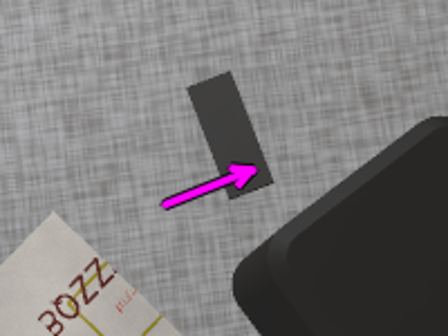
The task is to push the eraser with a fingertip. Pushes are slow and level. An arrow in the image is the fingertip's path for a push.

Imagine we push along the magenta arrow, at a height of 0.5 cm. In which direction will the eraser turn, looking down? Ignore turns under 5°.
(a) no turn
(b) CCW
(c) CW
b
